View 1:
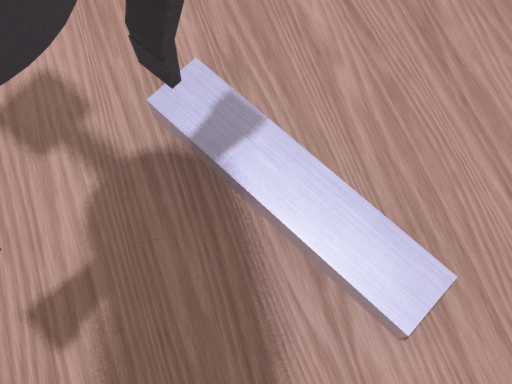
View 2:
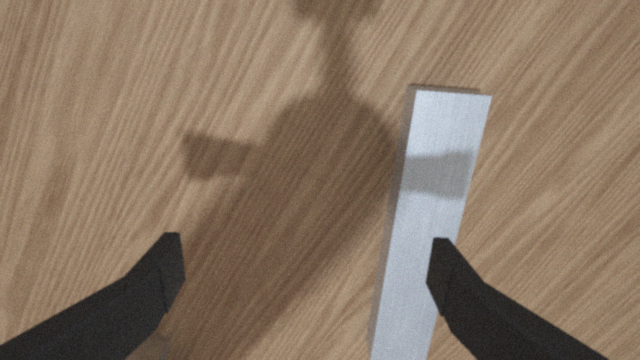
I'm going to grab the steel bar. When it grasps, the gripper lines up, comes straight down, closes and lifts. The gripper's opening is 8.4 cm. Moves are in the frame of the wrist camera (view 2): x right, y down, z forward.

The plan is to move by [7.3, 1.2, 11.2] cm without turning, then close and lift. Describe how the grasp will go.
It's held firmly, and lifts cleanly.

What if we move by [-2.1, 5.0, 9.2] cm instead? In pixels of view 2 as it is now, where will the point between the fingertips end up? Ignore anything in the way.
[278, 308]

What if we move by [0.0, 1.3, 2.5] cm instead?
[309, 277]

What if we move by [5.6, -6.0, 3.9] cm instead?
[435, 106]

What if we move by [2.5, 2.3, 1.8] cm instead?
[371, 306]

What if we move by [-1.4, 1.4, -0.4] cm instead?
[264, 303]
